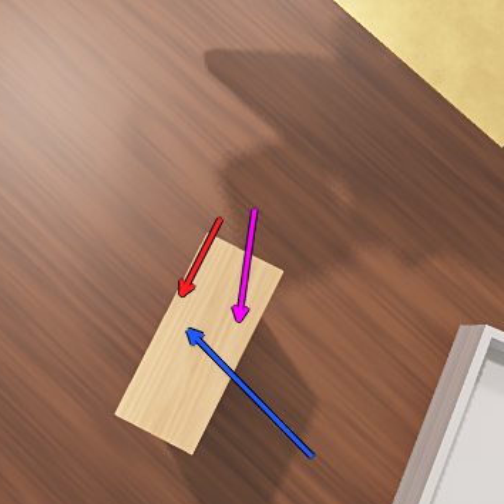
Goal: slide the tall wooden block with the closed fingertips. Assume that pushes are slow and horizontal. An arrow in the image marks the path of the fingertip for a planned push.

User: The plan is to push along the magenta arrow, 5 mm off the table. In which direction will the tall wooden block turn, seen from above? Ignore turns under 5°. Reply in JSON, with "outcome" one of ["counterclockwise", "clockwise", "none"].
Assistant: {"outcome": "clockwise"}

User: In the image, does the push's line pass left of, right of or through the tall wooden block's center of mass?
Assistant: Right of it

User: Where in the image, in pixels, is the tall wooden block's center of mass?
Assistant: (194, 340)

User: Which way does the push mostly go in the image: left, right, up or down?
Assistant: down

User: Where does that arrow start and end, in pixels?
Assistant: From (254, 210) to (238, 319)
